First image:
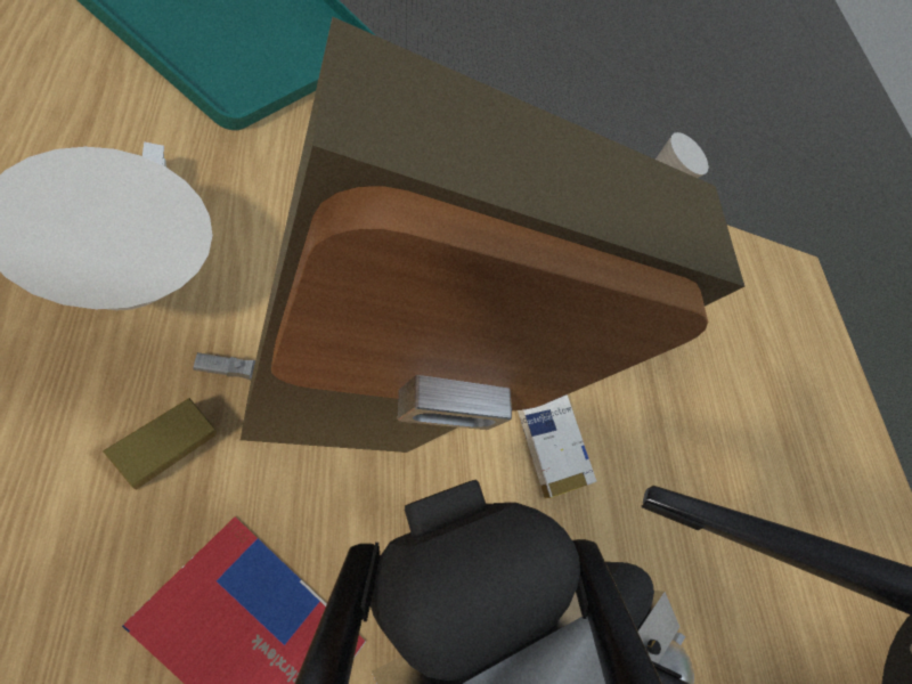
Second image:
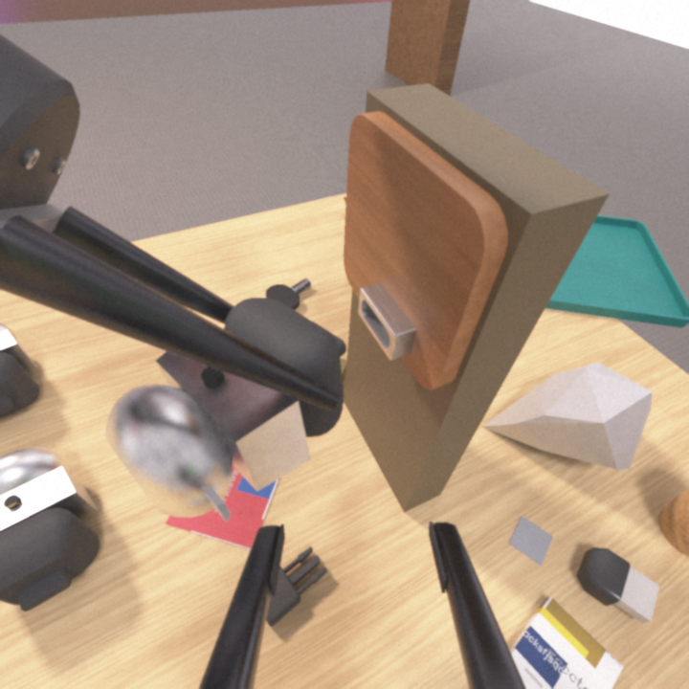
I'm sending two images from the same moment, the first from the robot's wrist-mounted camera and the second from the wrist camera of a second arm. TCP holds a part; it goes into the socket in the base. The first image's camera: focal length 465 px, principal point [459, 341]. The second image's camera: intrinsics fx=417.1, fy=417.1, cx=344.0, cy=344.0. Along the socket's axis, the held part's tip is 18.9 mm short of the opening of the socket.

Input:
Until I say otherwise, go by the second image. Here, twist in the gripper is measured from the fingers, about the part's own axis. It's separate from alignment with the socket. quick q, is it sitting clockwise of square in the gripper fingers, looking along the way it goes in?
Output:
yes
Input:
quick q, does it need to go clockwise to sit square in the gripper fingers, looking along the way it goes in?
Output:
no
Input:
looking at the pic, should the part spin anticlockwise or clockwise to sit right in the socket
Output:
clockwise
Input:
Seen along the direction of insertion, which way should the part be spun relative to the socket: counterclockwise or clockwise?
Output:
It should be spun clockwise.
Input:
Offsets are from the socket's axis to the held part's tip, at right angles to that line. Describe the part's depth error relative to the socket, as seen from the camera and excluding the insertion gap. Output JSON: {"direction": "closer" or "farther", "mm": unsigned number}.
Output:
{"direction": "farther", "mm": 4}
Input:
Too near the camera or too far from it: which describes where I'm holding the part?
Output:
Too far from it.
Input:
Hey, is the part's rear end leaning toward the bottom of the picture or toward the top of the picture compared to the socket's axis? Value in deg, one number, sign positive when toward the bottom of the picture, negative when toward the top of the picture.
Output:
16.0
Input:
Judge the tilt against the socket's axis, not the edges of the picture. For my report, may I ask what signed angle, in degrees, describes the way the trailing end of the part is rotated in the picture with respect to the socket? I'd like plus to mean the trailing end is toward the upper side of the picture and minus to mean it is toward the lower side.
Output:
-16.0°
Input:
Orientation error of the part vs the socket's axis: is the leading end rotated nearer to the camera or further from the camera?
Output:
Further
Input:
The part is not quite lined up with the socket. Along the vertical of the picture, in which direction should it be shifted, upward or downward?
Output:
Downward
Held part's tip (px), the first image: [441, 492]
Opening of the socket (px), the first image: [454, 420]
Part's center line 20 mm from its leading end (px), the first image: [465, 570]
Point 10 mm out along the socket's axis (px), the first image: [455, 457]
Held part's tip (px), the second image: [328, 336]
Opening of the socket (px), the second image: [375, 323]
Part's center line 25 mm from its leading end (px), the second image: [278, 371]
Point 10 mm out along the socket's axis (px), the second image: [352, 331]
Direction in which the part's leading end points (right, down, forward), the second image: [0.70, -0.52, 0.48]
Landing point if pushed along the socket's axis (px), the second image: [371, 322]
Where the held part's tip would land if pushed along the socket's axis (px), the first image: [441, 421]
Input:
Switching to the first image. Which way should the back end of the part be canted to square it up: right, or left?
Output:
It should be canted left.
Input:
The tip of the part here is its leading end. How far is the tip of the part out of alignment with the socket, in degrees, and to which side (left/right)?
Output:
18.2 degrees, left
